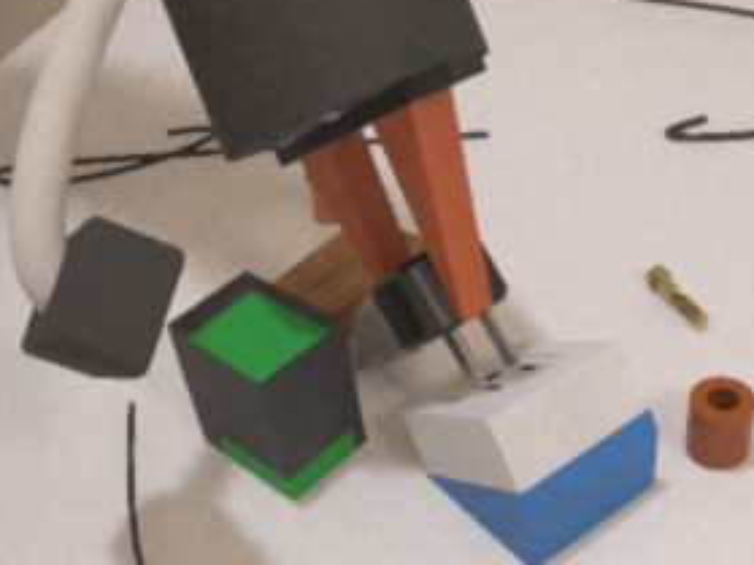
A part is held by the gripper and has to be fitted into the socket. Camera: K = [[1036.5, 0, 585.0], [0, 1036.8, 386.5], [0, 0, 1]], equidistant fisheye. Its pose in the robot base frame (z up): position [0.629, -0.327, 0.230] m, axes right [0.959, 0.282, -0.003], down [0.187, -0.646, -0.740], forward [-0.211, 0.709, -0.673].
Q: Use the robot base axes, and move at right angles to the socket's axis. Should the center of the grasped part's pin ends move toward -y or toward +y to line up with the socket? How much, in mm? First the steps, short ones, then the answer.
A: Move to the right ≈ 3.3 mm, along [0.79, 0.57, 0.24]
Move away from the viewer ≈ 2.1 mm, along [-0.42, 0.78, -0.47]
y: 3.3 × 0.57 + 2.1 × 0.78 = 3.5 mm
Answer: 3.5 mm +y

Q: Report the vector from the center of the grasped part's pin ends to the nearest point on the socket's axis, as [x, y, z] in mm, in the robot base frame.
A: [1.7, 3.5, -0.2]

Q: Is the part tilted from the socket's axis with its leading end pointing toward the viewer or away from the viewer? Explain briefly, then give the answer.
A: If it were straight, the part would be seen about 76° from end-on
It's seen about 84° from end-on
Its tail end leans 84 - 76 = 8° away from the viewer, so its leading end points toward the viewer
Answer: Toward

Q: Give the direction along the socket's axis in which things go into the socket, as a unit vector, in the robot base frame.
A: [0.45, -0.27, -0.85]

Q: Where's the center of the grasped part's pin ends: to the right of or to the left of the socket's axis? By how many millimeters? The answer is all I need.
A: 3.3 mm left

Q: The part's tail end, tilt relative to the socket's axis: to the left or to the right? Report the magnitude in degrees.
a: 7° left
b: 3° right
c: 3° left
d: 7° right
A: a
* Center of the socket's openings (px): (501, 377)
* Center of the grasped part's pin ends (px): (489, 378)
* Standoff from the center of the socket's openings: 1.5 mm
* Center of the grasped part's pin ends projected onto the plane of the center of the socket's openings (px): (491, 383)
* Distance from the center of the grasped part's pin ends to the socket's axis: 3.9 mm
